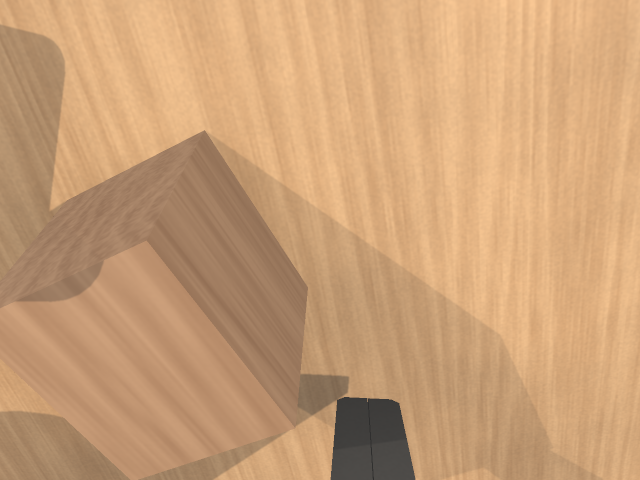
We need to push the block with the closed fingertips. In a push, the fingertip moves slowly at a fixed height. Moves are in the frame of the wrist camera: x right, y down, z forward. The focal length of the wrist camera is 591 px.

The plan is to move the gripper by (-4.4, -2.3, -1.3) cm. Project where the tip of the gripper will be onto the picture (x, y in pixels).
(141, 305)

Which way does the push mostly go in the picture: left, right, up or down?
left

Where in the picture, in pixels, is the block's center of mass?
(169, 302)

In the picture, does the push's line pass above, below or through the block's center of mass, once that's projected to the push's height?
Below it

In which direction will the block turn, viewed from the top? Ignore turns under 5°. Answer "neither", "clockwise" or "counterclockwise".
clockwise

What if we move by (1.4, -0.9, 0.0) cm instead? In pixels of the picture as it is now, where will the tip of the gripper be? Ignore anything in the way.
(431, 364)

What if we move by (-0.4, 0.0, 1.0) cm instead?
(347, 393)

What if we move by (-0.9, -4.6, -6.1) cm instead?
(332, 139)
